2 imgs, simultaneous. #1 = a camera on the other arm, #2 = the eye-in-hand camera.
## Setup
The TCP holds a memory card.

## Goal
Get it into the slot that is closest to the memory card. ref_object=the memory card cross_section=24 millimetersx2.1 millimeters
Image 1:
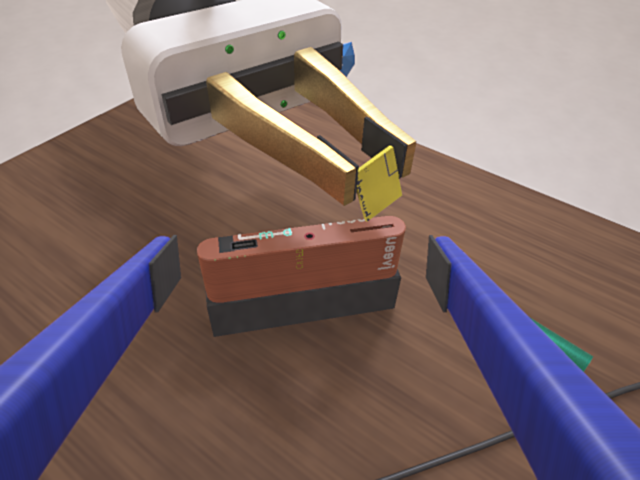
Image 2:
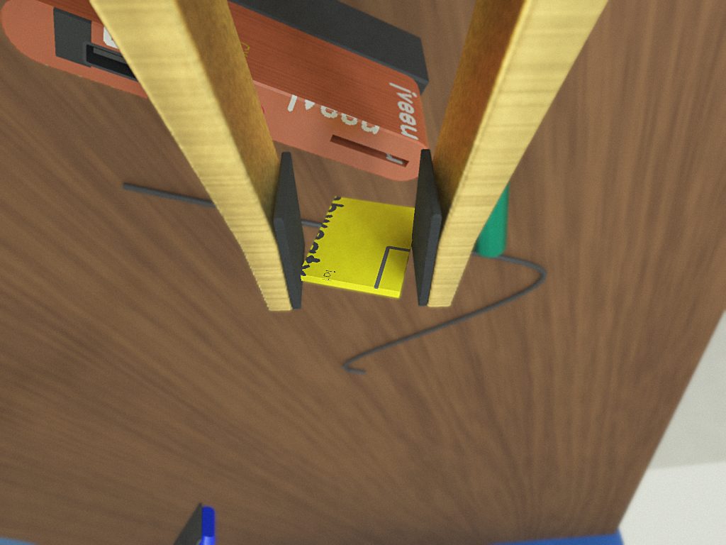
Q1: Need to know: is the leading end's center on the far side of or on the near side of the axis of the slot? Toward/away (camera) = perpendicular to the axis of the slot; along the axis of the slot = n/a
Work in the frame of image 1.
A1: near side
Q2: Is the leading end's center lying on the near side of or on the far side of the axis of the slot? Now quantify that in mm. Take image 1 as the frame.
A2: near side, 2 mm
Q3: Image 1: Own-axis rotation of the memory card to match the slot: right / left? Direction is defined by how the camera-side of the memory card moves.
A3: left
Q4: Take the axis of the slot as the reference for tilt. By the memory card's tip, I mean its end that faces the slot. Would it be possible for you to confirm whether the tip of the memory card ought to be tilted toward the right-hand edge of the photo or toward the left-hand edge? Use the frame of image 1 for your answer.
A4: It ought to be tilted toward the left-hand edge.
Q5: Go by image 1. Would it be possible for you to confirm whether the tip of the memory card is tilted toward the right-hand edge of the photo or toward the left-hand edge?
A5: It is tilted toward the right-hand edge.
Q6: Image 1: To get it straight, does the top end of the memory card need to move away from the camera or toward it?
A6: Away
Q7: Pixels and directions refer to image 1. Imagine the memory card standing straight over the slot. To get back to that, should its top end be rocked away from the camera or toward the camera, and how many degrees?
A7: Away from the camera, 5.7 degrees.
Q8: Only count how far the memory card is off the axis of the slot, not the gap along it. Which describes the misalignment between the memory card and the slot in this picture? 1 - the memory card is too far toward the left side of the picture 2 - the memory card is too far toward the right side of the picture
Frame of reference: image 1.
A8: 2
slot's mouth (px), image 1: (372, 228)
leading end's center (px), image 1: (383, 207)
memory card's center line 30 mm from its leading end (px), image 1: (373, 163)
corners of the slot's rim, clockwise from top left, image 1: (349, 229), (393, 223), (394, 226), (350, 232)
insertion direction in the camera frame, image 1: [-0.02, 0.70, 0.71]
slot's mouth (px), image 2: (370, 151)
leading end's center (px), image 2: (377, 205)
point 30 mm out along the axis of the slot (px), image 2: (374, 226)
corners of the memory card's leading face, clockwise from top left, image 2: (335, 195), (420, 208), (419, 214), (335, 202)
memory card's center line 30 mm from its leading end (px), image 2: (350, 280)
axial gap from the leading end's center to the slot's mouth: 17 mm
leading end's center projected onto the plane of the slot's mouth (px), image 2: (374, 164)
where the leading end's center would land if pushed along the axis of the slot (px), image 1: (379, 232)
